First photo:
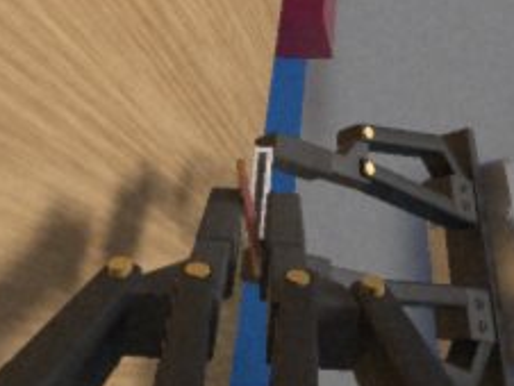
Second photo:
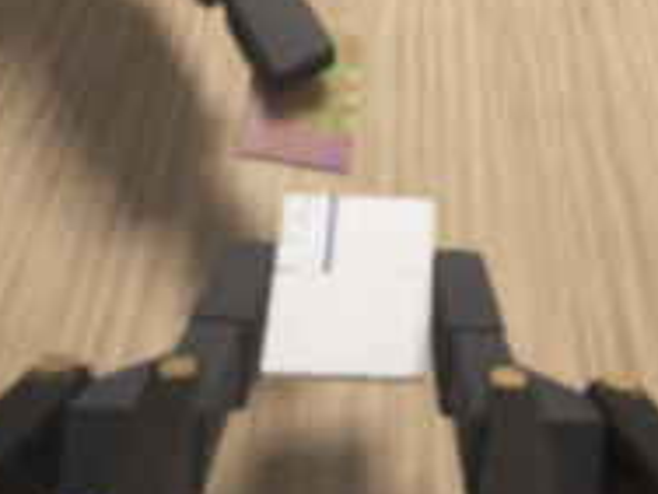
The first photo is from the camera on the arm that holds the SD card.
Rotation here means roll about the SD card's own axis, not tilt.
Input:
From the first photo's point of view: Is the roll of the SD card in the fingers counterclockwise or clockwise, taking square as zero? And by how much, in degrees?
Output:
counterclockwise, 19°
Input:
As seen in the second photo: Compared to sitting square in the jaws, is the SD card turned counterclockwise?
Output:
no
